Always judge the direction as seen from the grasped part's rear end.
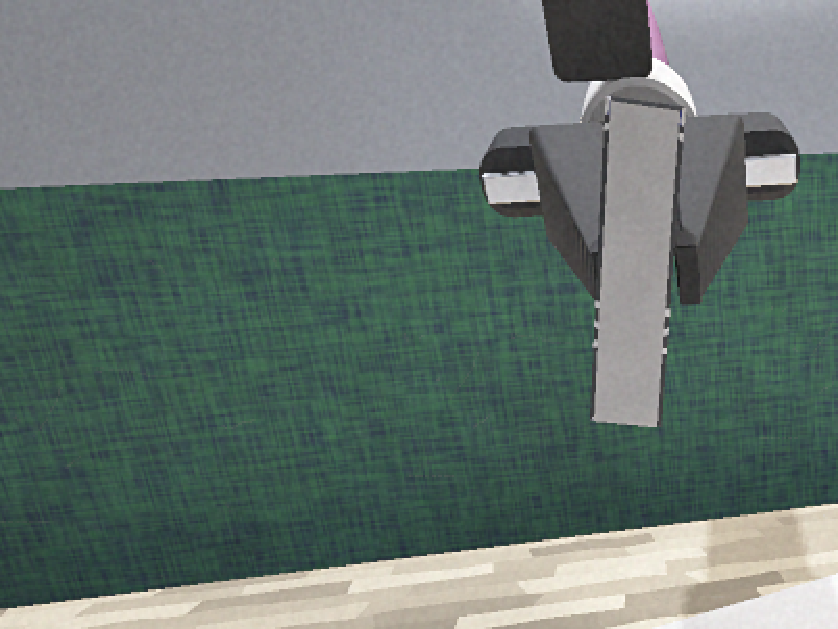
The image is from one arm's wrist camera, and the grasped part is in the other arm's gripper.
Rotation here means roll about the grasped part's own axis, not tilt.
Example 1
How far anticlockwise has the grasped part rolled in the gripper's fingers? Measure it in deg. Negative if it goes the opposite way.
10.6
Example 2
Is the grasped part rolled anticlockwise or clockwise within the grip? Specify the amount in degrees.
Anticlockwise, 10.6°
